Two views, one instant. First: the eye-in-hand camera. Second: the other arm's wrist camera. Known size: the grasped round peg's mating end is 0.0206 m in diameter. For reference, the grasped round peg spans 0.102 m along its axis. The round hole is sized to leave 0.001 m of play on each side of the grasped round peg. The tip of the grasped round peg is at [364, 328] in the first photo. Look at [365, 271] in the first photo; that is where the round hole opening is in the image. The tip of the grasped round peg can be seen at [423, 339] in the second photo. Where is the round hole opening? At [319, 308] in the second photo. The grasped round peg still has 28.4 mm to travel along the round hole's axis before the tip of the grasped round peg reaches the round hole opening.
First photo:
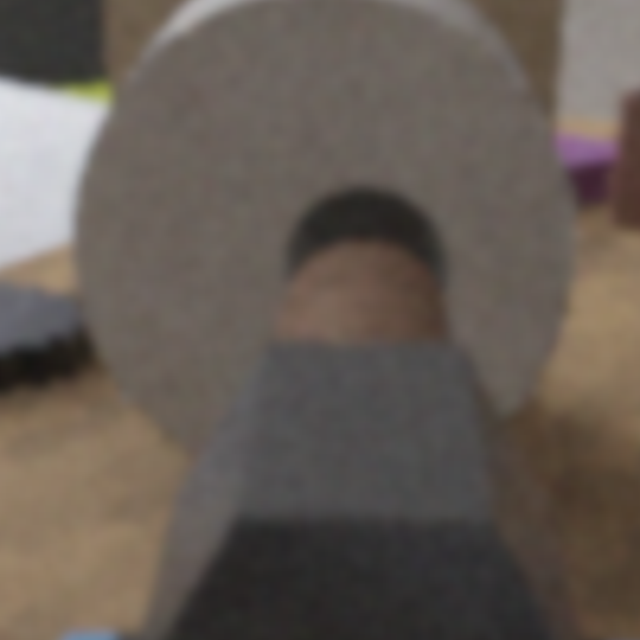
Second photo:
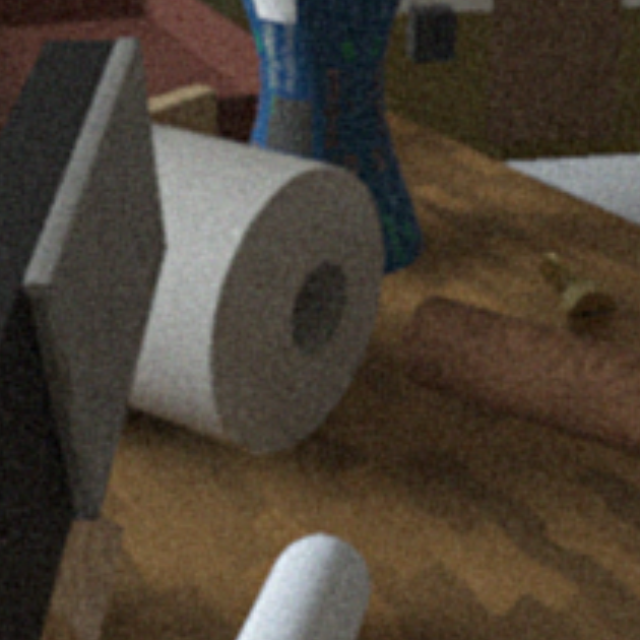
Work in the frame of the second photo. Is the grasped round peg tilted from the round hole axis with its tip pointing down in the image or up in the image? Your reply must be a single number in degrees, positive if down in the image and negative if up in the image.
0
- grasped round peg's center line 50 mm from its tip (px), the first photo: [363, 468]
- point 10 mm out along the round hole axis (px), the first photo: [364, 290]
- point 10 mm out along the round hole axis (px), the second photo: [355, 319]
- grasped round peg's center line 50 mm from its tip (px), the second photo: [634, 402]
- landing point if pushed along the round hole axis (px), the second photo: [319, 308]
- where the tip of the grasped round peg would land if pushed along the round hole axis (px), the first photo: [365, 271]
